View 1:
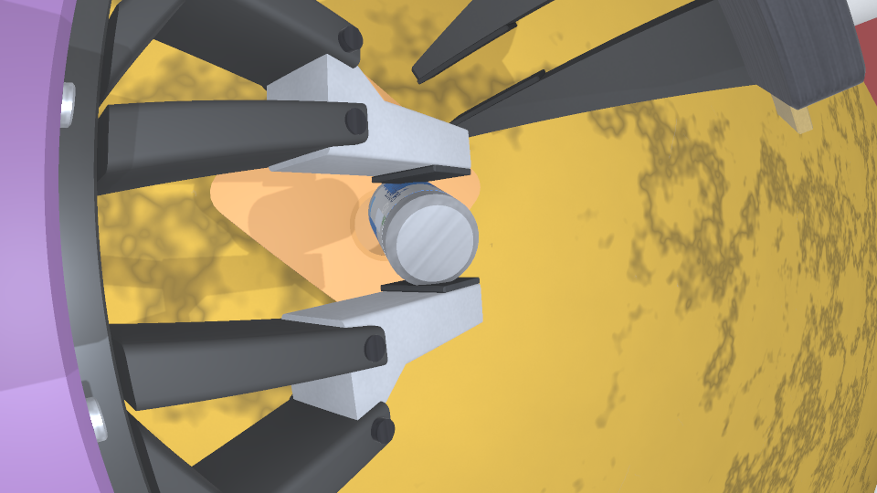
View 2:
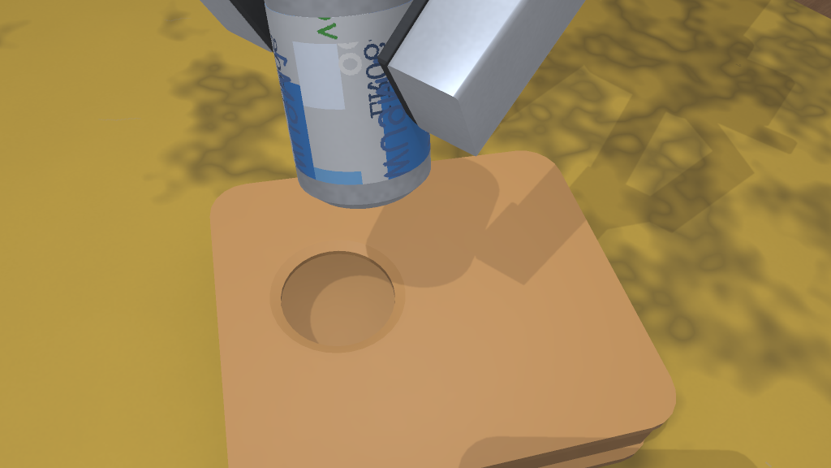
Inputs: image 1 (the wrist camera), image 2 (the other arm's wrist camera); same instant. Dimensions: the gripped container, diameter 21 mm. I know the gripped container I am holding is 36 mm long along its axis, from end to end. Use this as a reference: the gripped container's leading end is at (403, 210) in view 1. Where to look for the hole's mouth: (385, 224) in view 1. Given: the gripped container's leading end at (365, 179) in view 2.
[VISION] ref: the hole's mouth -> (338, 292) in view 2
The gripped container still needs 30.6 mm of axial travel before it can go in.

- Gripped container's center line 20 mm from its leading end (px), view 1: (419, 226)
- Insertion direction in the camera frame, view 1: [-0.41, -0.01, 0.91]
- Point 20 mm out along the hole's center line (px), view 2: (337, 227)
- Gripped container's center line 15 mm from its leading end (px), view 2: (355, 90)
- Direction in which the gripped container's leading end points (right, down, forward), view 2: [0.06, 0.82, 0.58]
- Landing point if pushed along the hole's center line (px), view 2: (362, 288)
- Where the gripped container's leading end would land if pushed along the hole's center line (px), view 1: (375, 216)
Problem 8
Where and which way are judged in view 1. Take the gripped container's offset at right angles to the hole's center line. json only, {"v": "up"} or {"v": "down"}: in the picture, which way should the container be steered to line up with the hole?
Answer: {"v": "down"}
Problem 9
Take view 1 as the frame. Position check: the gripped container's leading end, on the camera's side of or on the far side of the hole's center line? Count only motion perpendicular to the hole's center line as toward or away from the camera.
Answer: Camera's side
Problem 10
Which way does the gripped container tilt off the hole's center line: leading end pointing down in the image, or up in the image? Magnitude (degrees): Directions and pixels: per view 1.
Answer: 14 degrees up
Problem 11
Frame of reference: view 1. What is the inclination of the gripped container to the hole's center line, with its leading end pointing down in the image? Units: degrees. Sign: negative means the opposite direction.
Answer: -14
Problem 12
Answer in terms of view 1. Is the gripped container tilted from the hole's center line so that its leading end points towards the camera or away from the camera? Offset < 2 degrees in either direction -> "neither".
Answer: Away
